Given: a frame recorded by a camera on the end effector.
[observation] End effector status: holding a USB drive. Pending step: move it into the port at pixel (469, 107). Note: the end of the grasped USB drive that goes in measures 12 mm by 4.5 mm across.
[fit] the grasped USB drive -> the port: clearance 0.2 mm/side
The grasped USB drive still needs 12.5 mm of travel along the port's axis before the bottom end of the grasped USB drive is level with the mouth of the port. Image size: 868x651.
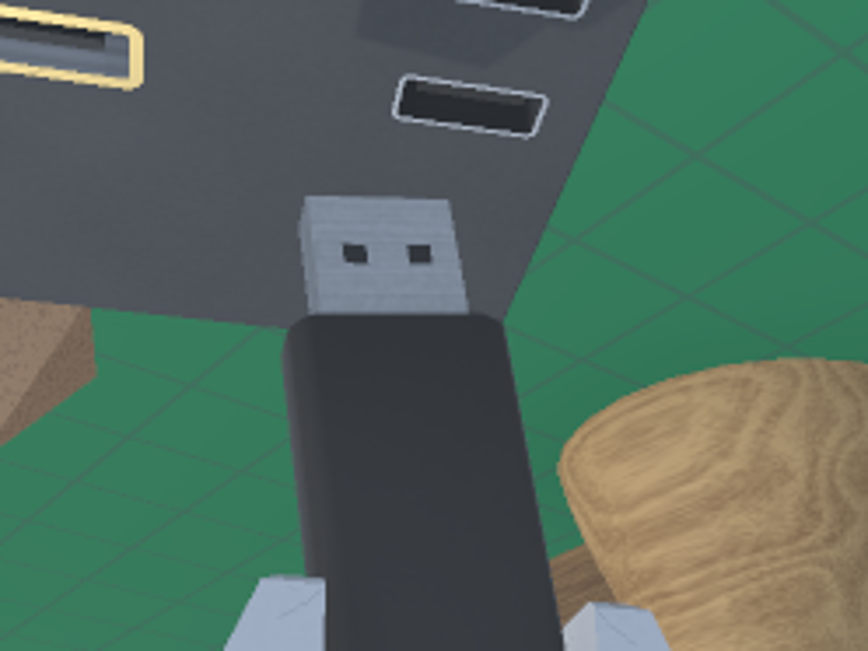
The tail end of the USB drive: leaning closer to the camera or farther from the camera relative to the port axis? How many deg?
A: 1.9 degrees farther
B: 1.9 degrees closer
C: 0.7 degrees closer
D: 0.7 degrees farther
A
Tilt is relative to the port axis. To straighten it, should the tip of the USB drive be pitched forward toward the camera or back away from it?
The tip should be pitched back away from the camera.
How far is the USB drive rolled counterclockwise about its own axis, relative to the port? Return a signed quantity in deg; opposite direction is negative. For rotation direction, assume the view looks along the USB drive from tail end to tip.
-1.8
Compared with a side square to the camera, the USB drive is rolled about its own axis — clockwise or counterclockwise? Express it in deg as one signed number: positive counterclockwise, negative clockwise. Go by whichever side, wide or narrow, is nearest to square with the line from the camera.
-16.0
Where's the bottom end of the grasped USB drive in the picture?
(373, 212)
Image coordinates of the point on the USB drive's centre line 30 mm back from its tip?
(424, 546)
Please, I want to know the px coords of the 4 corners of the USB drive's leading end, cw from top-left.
(305, 193), (449, 197), (437, 229), (297, 226)
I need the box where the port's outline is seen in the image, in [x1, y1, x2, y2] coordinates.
[395, 77, 545, 134]
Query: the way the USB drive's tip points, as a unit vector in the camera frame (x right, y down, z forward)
[-0.15, -0.91, 0.38]
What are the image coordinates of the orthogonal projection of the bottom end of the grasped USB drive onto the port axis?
(471, 223)
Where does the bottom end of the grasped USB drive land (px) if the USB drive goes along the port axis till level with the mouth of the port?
(376, 94)
